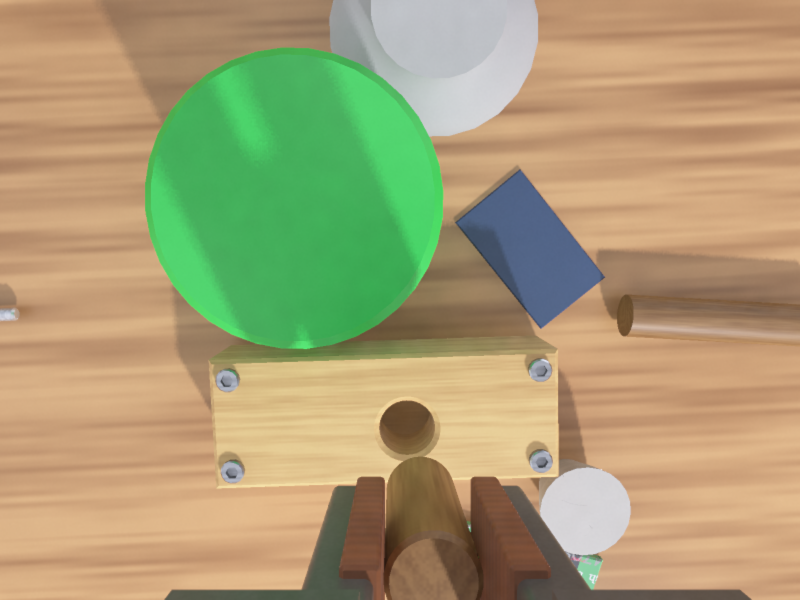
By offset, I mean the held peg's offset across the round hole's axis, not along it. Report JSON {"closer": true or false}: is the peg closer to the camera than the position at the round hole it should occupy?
{"closer": false}

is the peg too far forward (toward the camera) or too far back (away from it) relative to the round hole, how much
too far back, 4.1 mm

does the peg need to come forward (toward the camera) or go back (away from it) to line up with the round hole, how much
forward, 4.1 mm

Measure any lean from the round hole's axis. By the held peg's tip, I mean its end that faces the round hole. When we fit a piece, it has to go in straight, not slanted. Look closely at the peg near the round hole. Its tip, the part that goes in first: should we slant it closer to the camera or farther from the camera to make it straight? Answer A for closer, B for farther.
A

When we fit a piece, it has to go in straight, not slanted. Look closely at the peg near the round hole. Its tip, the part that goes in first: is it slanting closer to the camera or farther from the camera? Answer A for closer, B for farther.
B

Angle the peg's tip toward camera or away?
toward

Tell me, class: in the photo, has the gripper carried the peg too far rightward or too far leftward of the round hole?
It has carried it too far rightward.
